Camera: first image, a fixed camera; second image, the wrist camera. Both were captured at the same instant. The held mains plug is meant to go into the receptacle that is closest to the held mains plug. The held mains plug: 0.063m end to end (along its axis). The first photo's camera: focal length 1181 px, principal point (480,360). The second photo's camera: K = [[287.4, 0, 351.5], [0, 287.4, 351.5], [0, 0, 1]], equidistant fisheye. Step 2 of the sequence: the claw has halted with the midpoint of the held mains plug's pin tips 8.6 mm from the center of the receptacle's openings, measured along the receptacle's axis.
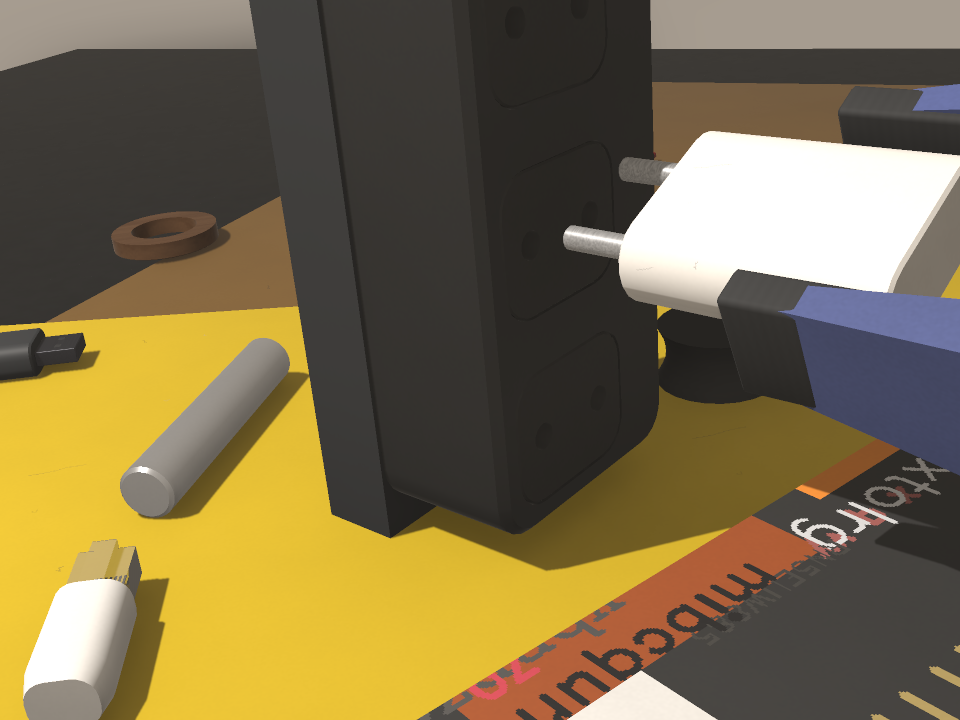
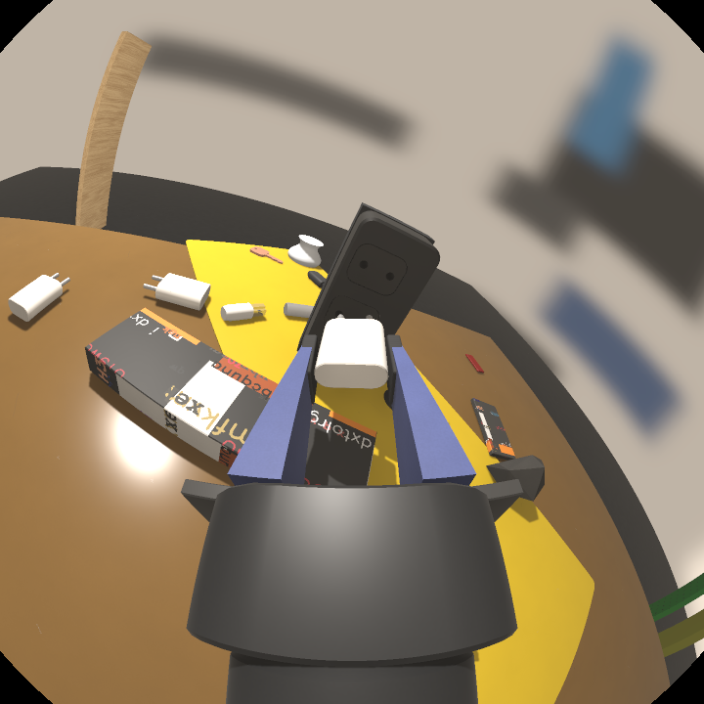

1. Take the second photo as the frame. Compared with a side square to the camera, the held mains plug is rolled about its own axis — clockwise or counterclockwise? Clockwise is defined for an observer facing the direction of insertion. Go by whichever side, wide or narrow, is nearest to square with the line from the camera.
counterclockwise
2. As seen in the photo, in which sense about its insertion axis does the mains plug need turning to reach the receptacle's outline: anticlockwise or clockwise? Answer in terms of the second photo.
clockwise
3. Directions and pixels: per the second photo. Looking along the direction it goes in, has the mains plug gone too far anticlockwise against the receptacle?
Yes
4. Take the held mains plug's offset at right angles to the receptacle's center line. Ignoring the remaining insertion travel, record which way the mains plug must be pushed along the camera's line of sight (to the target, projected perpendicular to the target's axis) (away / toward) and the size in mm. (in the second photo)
Away, 6.2 mm
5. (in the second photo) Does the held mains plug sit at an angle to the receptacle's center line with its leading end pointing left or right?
right
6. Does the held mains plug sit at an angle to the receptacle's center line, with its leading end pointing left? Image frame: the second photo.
no
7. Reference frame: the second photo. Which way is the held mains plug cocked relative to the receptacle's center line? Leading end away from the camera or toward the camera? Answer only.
away
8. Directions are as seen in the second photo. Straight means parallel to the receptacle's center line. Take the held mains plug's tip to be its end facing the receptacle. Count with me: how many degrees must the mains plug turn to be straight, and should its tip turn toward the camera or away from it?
2.0 degrees, toward the camera.
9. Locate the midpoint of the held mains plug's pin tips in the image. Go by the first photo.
(596,202)
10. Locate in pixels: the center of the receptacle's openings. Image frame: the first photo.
(561,229)
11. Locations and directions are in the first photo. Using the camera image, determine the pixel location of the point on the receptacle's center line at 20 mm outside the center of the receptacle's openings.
(652,245)
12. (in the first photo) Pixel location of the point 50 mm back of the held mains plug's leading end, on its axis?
(856,242)
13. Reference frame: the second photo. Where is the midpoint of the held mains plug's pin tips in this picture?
(355,317)
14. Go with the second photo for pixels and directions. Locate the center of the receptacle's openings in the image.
(351,318)
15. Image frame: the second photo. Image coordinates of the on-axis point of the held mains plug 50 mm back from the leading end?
(352,361)
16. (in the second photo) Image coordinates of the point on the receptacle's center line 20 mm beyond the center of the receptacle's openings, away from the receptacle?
(351,334)
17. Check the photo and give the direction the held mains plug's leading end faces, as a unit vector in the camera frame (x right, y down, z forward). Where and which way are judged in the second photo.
[0.04, -0.56, 0.83]
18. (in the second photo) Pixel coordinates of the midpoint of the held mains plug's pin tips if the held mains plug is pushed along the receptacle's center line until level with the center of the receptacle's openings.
(354,311)
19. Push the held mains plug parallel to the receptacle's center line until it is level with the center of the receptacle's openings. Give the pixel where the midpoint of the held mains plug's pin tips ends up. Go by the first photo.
(558,196)
